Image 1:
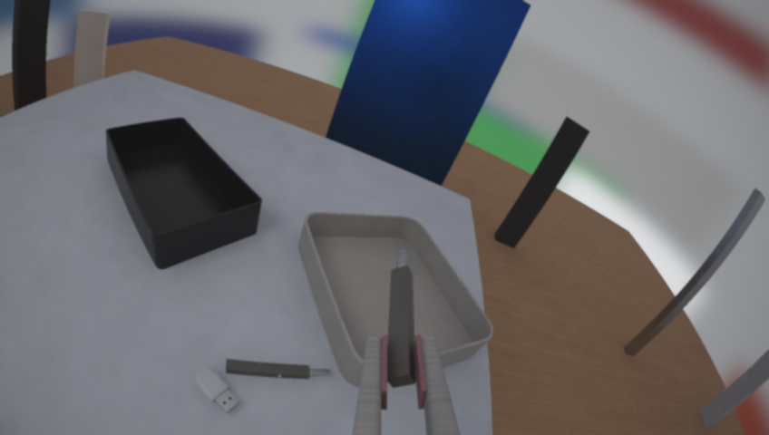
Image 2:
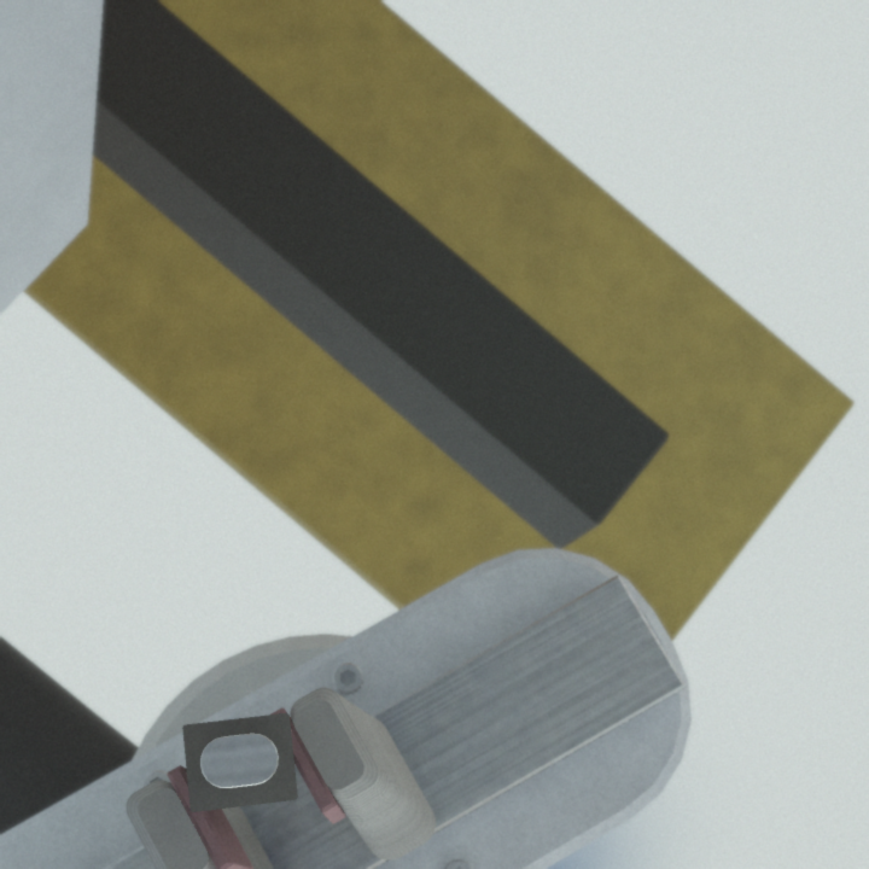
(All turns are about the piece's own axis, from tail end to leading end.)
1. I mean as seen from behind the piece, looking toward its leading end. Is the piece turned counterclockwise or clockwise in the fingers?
counterclockwise
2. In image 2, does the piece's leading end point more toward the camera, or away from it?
toward
